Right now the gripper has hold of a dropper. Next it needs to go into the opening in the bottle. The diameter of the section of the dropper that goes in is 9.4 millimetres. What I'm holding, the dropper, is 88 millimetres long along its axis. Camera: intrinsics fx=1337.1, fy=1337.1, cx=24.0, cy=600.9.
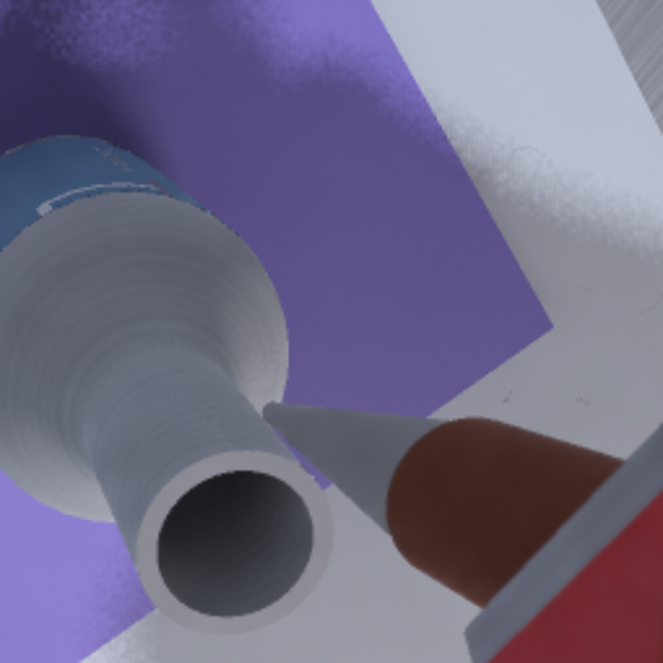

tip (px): [271, 412]
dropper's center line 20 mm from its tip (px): [352, 448]
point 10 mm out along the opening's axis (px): [259, 585]
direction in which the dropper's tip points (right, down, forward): [-0.13, -0.27, 0.95]
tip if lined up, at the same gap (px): [276, 612]
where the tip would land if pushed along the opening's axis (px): [229, 362]
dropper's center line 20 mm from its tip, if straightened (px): [341, 493]

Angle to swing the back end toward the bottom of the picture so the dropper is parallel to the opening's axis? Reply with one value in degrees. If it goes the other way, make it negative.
10

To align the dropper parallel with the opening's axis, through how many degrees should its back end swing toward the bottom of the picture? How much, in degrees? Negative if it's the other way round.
10

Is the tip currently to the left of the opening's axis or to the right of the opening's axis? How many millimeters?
2 mm left

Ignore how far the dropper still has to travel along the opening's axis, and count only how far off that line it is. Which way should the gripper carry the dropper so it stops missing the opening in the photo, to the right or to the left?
It should carry it to the right.

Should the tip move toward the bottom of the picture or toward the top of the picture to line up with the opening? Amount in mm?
20 mm down

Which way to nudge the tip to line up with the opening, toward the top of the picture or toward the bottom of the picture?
down
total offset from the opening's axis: 20 mm
